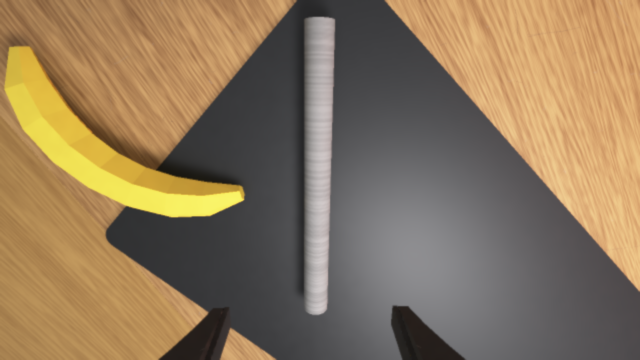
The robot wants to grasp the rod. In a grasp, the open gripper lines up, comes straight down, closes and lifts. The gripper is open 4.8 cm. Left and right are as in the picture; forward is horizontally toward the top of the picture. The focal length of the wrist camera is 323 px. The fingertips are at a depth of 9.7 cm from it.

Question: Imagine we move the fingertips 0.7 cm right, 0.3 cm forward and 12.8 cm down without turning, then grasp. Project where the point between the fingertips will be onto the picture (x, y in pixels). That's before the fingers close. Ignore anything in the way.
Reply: (322, 178)

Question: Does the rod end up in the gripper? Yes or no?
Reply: Yes

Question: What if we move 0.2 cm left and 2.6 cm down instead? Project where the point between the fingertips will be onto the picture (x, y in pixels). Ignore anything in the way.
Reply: (306, 266)

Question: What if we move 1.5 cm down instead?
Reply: (311, 284)
